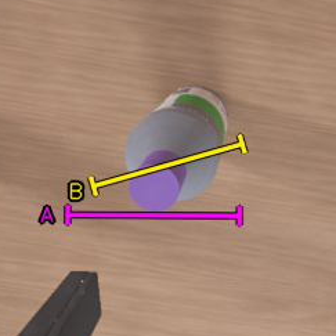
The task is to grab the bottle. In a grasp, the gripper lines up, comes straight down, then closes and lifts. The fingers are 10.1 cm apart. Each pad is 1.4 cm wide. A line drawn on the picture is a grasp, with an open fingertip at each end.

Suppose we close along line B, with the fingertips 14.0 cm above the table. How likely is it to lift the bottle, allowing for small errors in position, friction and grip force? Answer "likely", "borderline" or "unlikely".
likely
